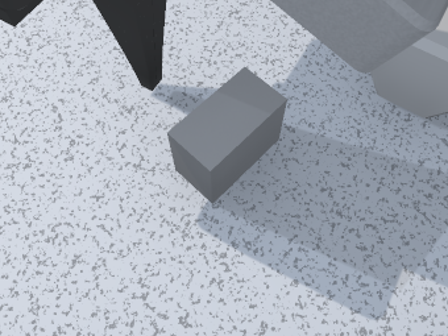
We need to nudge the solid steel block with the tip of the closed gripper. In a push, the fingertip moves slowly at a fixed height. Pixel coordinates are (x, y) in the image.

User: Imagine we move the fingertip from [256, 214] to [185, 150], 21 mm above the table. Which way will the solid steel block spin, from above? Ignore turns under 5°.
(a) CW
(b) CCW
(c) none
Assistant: a
